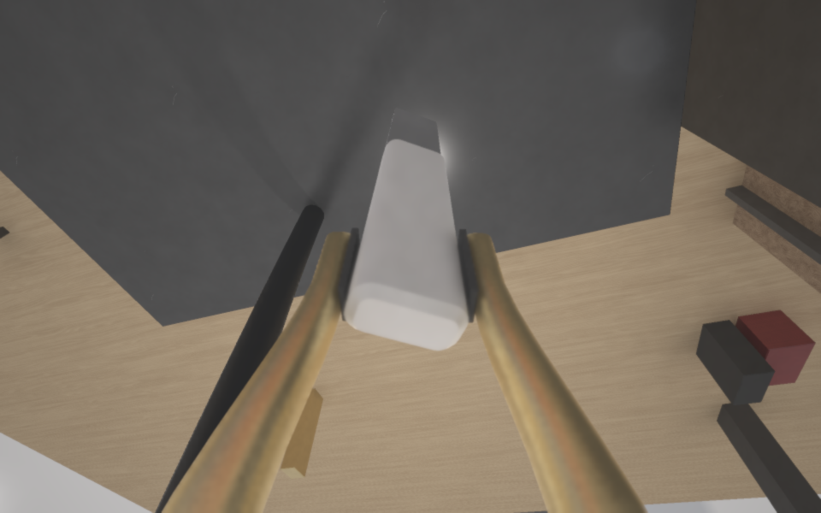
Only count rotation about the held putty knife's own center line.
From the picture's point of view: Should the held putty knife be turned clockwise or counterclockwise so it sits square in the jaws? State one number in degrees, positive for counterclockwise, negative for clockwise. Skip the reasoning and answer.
18

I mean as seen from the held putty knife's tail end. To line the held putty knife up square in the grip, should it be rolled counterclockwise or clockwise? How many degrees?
Counterclockwise, 18°

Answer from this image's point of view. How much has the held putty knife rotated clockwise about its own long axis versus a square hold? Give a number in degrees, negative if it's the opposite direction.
18

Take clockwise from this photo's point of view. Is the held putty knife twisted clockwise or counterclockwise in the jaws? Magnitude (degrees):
Clockwise, 18°
